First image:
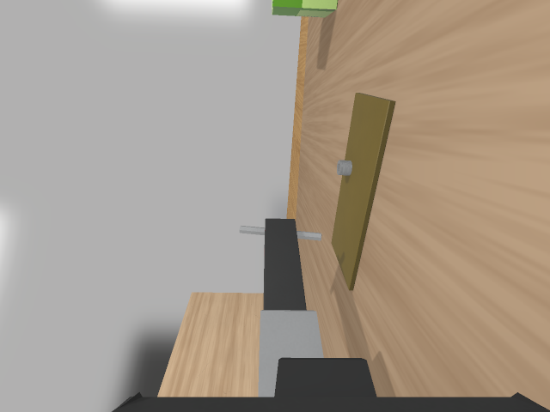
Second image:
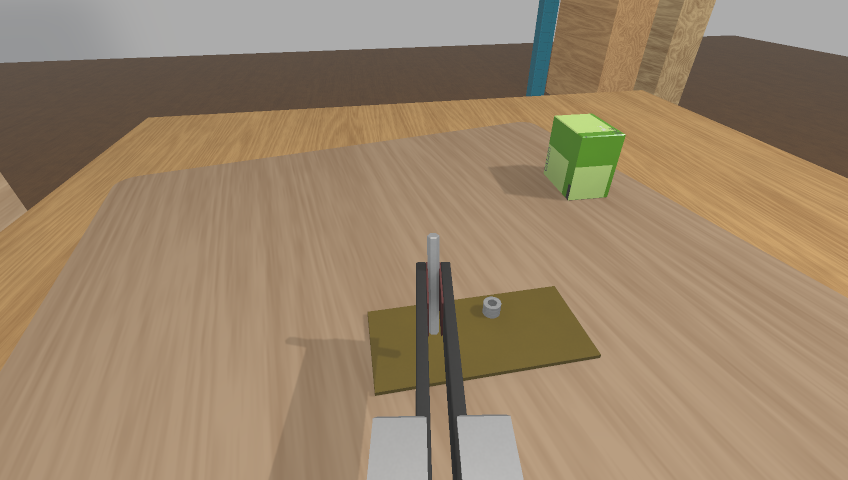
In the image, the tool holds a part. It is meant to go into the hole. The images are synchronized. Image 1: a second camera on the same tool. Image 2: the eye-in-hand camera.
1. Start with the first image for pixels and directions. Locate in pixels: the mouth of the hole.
(338, 167)
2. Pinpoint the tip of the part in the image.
(321, 236)
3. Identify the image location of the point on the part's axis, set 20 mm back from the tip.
(286, 233)
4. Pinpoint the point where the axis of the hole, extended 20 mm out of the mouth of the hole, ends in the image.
(305, 166)
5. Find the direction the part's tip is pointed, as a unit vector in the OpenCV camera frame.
[0.99, 0.09, -0.06]
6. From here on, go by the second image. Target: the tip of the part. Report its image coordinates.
(433, 331)
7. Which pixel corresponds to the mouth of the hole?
(492, 302)
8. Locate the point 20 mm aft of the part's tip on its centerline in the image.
(433, 294)
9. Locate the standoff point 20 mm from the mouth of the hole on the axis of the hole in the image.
(496, 272)
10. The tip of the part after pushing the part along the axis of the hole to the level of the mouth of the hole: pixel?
(433, 347)
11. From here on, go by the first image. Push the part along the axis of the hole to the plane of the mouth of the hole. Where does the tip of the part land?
(339, 237)
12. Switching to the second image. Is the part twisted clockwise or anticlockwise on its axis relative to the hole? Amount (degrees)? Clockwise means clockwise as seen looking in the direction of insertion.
Can't tell exactly from this view: probably between 18° clockwise and 18° anticlockwise. I'd look again from closer, or from another side.
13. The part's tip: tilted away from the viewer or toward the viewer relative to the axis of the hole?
Toward
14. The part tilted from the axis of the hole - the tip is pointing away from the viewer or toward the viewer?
Toward
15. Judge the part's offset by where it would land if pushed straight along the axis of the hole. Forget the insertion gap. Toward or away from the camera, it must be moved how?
Away from the camera
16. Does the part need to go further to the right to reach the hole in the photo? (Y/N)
Y
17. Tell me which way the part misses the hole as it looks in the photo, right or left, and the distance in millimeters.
Left, 25.8 millimeters
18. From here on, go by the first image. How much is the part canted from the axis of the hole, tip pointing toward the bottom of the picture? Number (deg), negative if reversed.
3
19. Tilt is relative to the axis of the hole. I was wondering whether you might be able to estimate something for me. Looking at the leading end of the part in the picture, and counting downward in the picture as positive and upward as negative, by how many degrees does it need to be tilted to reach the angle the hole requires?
-3°
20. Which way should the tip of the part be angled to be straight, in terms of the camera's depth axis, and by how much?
Away from the camera, 6°
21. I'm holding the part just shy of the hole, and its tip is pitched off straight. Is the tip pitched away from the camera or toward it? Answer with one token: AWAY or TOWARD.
TOWARD
